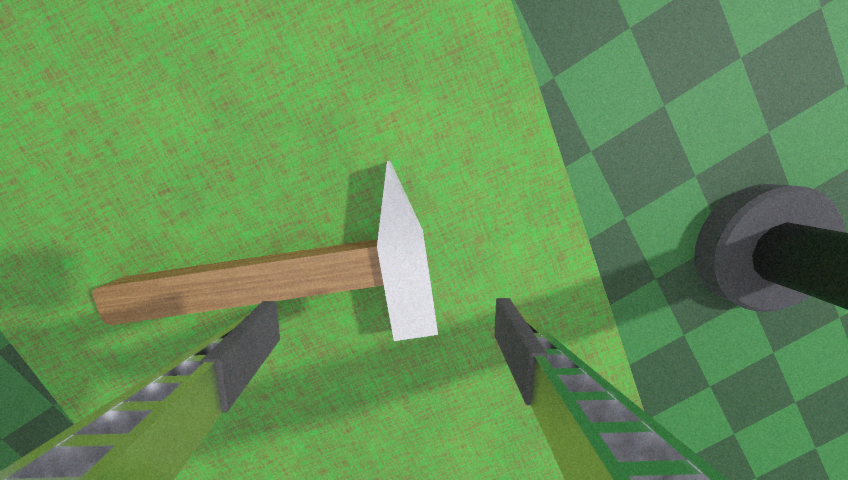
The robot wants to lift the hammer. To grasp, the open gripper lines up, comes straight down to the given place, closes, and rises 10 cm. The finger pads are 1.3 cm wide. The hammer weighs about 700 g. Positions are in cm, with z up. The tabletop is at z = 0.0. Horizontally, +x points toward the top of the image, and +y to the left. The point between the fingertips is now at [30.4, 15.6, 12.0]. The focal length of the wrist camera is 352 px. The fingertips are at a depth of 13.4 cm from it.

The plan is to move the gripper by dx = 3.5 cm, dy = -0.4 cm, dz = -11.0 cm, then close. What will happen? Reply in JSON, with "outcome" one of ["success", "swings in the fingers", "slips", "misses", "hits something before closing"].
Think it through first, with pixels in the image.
Open fingertips: [341, 195] and [465, 195]
Their height above the table: 1.0 cm
Way in: clear.
The fingers overlap it by 2.0 cm from their tips.
Width at the pads: 1.7 cm
Once gripped, the pads press on it about 15° from head-on.
Weight: about 700 g
Center of mass: [390, 266], 4.7 cm horizontally from the middle of where it's gripped
That's more twist than the pads can resist.
Answer: {"outcome": "swings in the fingers"}

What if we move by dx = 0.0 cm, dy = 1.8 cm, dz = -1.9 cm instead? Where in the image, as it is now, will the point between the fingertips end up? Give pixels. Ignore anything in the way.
[349, 299]

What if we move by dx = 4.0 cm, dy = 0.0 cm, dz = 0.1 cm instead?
[384, 215]
